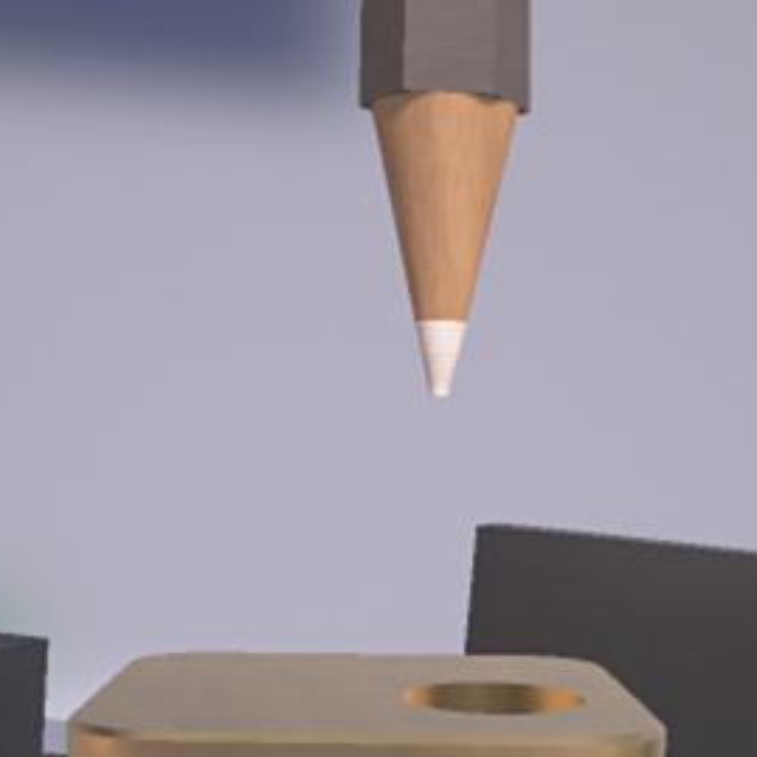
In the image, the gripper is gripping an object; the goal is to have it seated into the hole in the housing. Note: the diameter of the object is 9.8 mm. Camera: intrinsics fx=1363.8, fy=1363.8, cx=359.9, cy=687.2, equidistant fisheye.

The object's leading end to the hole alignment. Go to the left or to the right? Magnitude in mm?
Right, 3.6 mm
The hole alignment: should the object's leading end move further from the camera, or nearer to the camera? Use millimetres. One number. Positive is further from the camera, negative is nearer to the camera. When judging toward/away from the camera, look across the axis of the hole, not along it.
1.1
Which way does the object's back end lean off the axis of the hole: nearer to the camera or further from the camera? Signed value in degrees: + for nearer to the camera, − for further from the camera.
1
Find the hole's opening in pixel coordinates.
(494, 697)
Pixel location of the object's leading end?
(438, 395)
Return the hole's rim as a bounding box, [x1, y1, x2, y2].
[403, 682, 585, 714]
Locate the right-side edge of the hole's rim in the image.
(585, 699)
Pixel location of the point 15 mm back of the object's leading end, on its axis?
(444, 137)
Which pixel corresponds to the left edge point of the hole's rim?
(403, 694)
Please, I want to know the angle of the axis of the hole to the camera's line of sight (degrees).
80°
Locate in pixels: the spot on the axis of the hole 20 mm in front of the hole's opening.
(502, 354)
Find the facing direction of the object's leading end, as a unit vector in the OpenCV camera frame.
[-0.02, 0.98, 0.20]
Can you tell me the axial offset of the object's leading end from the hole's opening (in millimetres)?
17.5 mm
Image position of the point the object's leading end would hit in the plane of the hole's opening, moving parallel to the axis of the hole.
(433, 699)
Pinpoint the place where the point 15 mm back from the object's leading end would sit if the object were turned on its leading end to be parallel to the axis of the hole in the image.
(441, 138)
